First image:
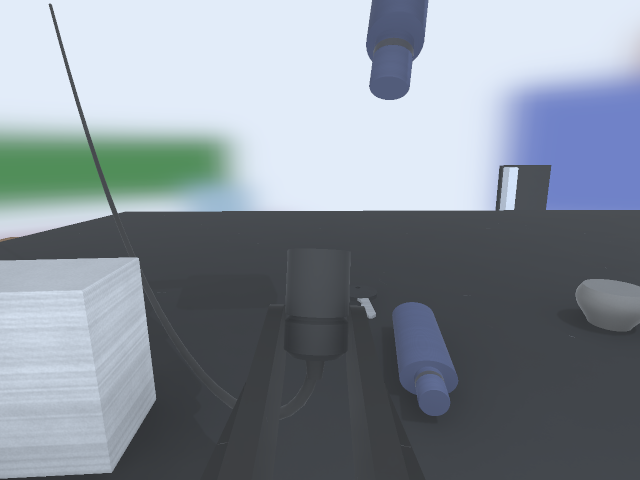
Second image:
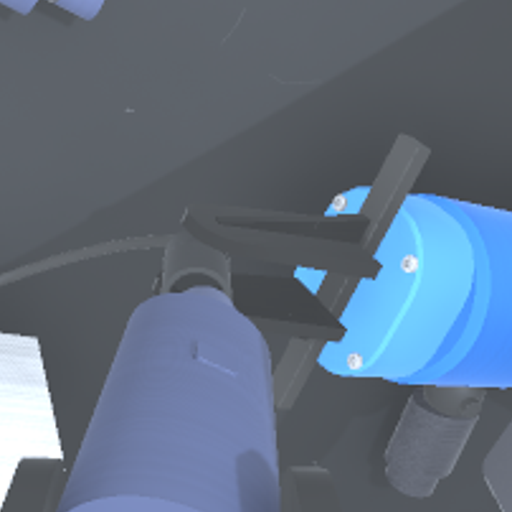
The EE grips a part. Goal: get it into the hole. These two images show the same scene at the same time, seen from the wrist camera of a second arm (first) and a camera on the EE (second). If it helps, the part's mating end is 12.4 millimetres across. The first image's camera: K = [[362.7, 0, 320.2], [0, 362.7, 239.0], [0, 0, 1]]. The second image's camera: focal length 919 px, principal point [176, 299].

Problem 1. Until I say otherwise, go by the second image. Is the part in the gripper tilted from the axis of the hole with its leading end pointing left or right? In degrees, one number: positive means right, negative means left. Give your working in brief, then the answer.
Leading end at [203, 317]
50 mm back along its center line: [186, 437]
If it were straight, that would be at [205, 484]
The difference has a component of 19.1 px left
At about 7.49 px/mm, that's 19.1 / 7.49 = 2.6 mm
Its back end leans asin(2.6 / 50) = 3° that way, so its leading end points right
So: +3
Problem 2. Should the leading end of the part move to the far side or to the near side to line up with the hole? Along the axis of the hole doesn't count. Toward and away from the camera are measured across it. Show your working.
The second image: leading end at [203, 317], hole at [196, 299]
The first image: leading end at [388, 88], hole at [319, 251]
Let g be the gap along the axis, d the offset away from the second image's camera, and s the offset to the right in the second image
s ≈ 1.4 mm
In the second image it looks 3.3 mm out along the axis: 0.43 g + 0.9 d - 0.01 s = 3.3
In the first image it looks 51.0 mm out along the axis: 1.0 g + 0.02 d + 0.06 s = 51.0
Solving: g = 51.3 mm, d = -20.8 mm
So: far side
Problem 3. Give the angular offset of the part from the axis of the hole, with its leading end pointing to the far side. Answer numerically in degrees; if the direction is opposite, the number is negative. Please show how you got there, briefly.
If it were straight, the part would be seen about 27° from end-on
It's seen about 19° from end-on
Its back end leans 27 - 19 = 8° to the near side, so its leading end points to the far side
So: +8
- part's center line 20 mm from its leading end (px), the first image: [395, 33]
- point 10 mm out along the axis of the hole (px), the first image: [320, 215]
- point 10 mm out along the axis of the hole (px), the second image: [196, 318]
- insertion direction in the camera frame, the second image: [0.02, -0.43, 0.90]
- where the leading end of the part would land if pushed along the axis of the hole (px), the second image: [201, 218]
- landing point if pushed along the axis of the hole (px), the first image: [385, 254]
